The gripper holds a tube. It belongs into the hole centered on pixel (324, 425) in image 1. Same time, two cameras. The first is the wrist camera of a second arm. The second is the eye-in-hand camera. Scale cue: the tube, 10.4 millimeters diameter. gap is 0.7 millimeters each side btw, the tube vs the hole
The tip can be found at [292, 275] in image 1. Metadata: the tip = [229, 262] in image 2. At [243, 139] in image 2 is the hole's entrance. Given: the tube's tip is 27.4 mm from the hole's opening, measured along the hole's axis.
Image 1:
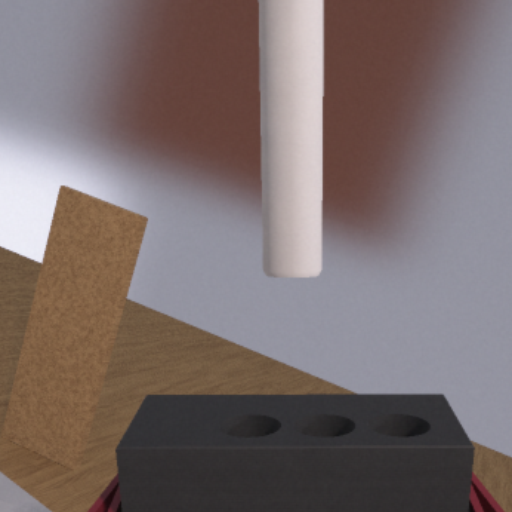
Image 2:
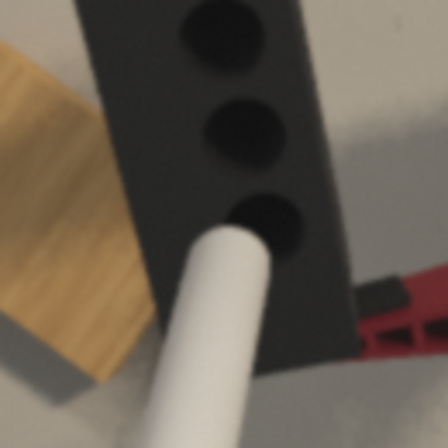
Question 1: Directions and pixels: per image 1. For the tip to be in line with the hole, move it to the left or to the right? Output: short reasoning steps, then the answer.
Tip at [292, 275], hole at [324, 425]
Gap along the axis ≈ 27.4 mm
Pushed straight in, it lands at [293, 419]
Its miss has a component of 31.5 px to the left
Scale that way ≈ 5.25 px/mm
Offset = 31.5 / 5.25 = 6.0 mm
=> Right
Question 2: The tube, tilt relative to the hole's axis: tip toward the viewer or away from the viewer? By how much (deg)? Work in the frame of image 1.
5° toward
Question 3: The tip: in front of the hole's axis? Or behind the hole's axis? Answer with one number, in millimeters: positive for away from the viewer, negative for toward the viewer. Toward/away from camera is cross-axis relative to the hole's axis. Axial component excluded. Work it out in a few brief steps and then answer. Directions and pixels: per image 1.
Image 1: tip at [292, 275], hole at [324, 425]
Image 2: tip at [229, 262], hole at [243, 139]
Let g be the gap along the axis, d the offset away from image 1's camera, and s the offset to the right in image 1
s ≈ -6.0 mm
In image 1 it looks 26.5 mm out along the axis: 0.93 g + 0.36 d + 0.01 s = 26.5
In image 2 it looks -1.7 mm across the axis (right is positive): -0.98 d - 0.19 s = -1.7
Solving: g = 27.4 mm, d = 2.9 mm
=> 2.9
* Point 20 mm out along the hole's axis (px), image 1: [326, 320]
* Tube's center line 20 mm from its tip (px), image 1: [291, 154]
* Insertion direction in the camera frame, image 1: [0.00, 0.92, 0.39]
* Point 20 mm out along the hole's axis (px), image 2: [243, 192]
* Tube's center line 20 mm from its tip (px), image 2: [213, 333]
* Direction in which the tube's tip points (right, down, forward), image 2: [0.14, -0.56, 0.81]
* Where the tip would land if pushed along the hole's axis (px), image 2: [231, 183]
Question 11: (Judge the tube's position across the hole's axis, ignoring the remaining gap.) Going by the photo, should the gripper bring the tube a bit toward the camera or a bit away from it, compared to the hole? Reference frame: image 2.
A bit toward the camera, 6.5 mm.
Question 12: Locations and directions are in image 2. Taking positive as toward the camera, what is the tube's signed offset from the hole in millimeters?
-6.5 mm
